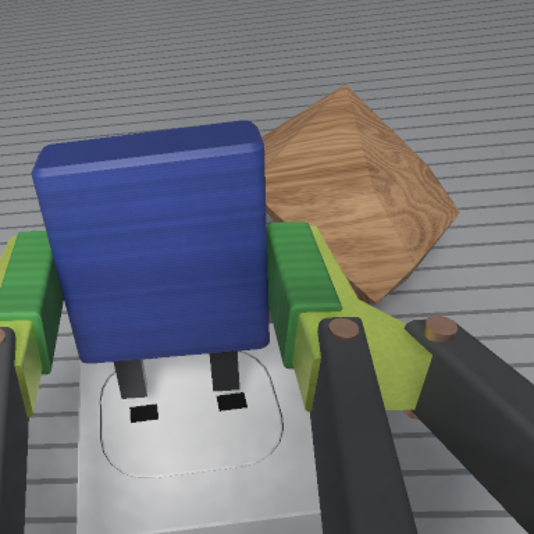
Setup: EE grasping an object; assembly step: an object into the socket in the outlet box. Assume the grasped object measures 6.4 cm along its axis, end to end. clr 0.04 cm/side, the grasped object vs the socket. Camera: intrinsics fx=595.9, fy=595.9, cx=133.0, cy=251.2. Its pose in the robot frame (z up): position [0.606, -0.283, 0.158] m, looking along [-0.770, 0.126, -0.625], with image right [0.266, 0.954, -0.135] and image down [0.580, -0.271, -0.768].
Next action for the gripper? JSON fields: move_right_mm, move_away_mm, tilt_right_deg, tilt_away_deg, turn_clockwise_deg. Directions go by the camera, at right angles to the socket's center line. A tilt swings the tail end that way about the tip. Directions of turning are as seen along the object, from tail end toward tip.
{"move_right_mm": 1.3, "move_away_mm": 0.0, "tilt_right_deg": 0, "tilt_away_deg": -6, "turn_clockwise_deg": -4}
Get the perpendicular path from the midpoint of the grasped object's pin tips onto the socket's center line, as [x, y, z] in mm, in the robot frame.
[0.3, 1.2, 0.0]
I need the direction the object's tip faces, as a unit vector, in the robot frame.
[0.11, -0.02, -0.99]
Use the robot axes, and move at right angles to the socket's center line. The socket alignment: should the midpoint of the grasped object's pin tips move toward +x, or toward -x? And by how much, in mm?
0 mm
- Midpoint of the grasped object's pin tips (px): [180, 389]
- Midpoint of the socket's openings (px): [187, 407]
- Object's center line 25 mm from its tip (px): [168, 309]
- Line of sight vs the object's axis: 44.0 degrees
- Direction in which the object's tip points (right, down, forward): [0.14, 0.83, 0.54]
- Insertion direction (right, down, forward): [0.14, 0.77, 0.63]
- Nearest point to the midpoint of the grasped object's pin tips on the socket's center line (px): [185, 389]
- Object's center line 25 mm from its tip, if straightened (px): [170, 317]
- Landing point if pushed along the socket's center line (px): [182, 407]
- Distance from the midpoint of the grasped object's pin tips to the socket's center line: 1 mm
